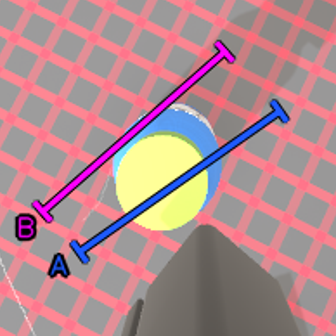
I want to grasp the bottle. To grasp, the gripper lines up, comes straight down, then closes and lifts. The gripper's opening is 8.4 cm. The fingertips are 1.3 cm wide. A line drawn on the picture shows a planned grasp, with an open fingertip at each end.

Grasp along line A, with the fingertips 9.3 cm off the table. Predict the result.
It's held firmly, and lifts cleanly.
